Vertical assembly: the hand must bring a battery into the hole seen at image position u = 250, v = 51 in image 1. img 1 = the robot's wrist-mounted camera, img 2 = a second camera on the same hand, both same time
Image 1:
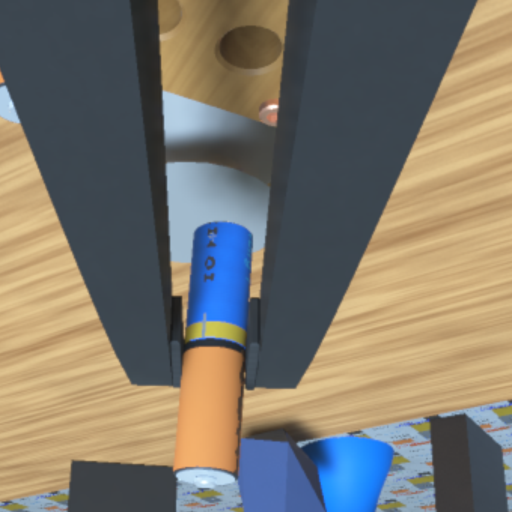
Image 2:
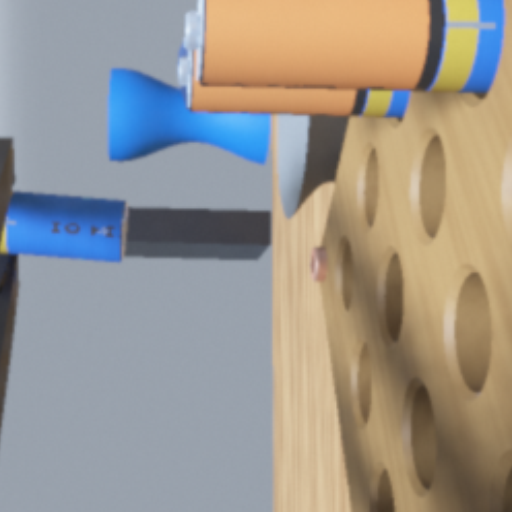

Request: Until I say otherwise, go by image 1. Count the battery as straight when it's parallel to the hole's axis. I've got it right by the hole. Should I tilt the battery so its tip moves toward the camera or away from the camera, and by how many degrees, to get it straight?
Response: Tip away from the camera, 2°
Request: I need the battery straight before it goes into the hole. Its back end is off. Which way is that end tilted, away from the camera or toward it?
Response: Away from the camera.
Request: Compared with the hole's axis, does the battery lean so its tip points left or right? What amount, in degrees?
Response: right, 3°
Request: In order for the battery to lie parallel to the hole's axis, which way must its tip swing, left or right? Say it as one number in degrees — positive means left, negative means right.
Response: 3
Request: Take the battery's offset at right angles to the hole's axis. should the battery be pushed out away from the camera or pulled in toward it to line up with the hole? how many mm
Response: pulled in toward the camera, 5.9 mm
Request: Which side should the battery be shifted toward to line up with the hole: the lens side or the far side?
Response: the lens side
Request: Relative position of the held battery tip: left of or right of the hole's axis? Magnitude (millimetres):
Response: left, 4.4 mm
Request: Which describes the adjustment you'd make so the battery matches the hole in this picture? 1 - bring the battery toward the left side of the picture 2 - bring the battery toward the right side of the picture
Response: 2
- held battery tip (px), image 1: [223, 234]
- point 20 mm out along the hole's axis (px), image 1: [249, 140]
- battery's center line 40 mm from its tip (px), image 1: [207, 453]
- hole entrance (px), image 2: [343, 276]
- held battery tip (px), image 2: [124, 231]
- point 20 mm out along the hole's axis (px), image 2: [220, 272]
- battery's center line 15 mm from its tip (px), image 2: [35, 224]
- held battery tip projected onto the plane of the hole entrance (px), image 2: [339, 237]
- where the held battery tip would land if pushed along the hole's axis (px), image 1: [227, 72]
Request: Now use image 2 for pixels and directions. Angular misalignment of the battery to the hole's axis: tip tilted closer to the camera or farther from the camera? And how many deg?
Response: closer, 1°
